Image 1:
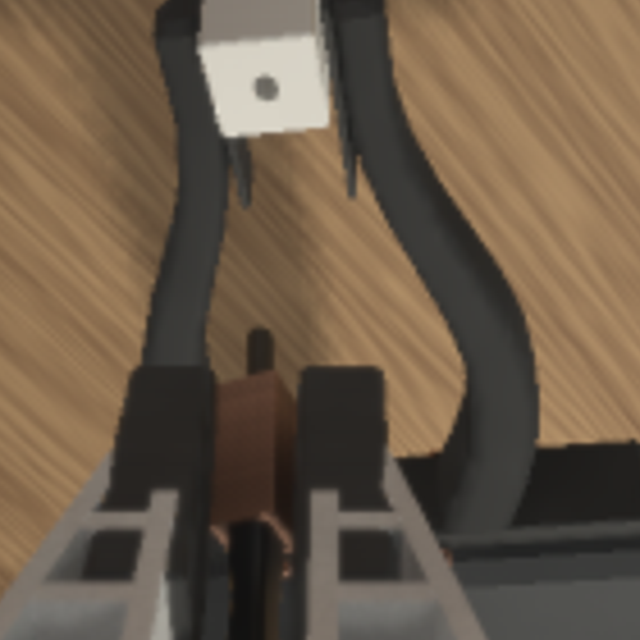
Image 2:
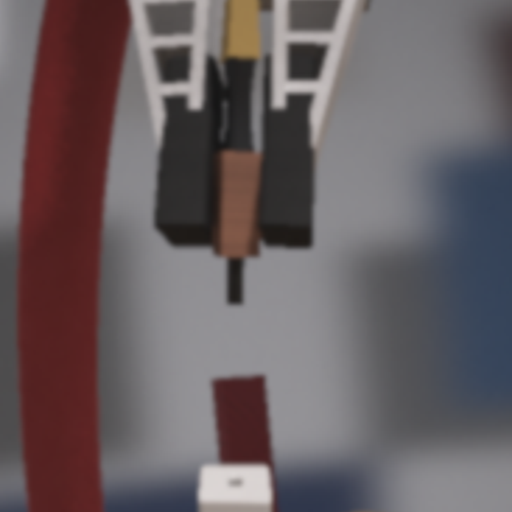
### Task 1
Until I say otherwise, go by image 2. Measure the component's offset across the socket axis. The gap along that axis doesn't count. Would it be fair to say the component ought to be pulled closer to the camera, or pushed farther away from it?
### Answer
pushed
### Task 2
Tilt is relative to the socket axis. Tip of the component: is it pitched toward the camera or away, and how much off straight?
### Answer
Toward, 3.2°
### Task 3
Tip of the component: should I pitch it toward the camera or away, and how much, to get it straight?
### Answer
Away, 3.2°
